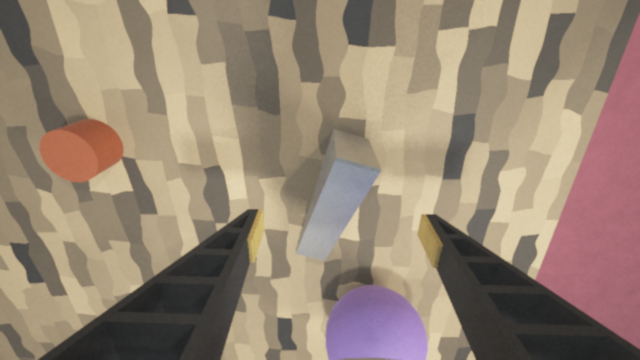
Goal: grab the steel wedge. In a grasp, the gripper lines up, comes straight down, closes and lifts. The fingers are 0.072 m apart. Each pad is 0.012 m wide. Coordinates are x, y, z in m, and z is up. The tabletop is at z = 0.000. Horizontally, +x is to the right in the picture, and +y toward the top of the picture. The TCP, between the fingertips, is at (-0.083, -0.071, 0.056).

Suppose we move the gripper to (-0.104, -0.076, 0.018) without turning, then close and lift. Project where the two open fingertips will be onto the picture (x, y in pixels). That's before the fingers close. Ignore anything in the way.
(241, 190) and (363, 193)

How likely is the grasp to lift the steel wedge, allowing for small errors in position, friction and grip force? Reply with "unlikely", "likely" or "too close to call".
likely
